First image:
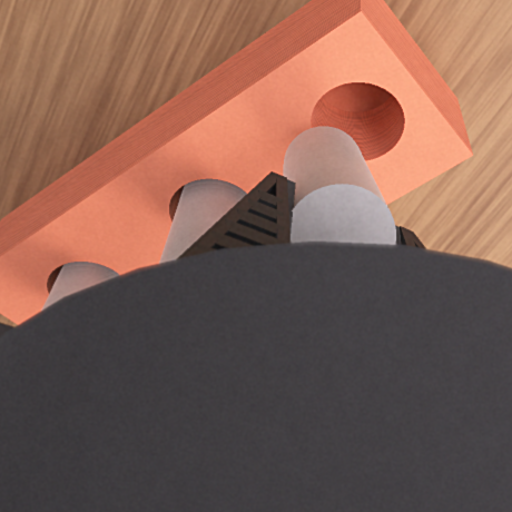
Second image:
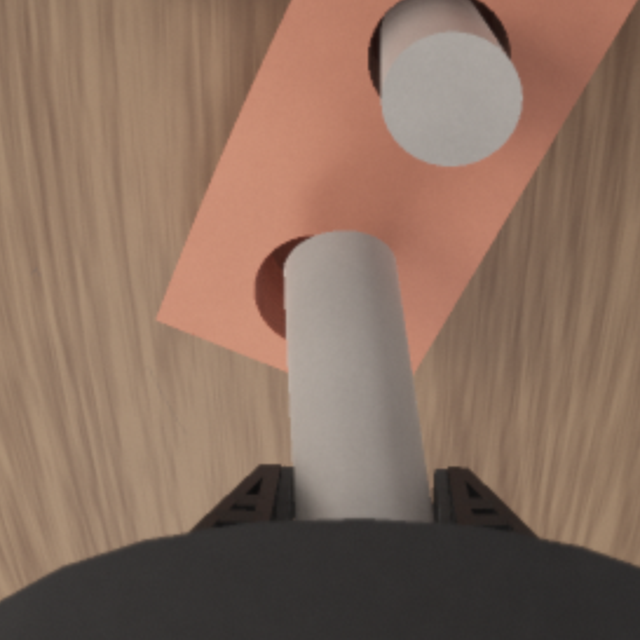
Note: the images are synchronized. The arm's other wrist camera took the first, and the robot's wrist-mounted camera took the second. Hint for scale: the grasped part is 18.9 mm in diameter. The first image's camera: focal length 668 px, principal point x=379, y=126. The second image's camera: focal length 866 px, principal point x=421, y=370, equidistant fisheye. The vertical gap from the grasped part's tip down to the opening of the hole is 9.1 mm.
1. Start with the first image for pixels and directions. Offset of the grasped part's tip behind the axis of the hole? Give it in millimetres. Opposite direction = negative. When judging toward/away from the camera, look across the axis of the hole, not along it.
6.1

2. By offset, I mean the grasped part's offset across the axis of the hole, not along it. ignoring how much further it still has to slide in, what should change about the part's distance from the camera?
make it closer

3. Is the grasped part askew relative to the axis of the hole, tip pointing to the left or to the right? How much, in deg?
Left, 5 degrees

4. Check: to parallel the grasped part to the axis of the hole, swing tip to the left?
No

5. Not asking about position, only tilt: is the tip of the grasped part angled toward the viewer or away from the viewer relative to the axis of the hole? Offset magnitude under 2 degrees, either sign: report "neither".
Away

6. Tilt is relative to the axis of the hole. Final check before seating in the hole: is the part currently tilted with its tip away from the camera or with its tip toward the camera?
It is tilted with its tip 22° away from the camera.
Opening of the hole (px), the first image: x=357, y=123
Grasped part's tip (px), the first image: x=323, y=164
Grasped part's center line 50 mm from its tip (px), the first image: x=340, y=237
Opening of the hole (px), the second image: x=317, y=293
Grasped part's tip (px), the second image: x=340, y=270
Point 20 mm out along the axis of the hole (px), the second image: x=310, y=351
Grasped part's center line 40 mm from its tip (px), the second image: x=360, y=482
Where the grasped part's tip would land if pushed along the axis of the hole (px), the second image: x=342, y=247
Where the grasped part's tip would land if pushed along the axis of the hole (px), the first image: x=324, y=143
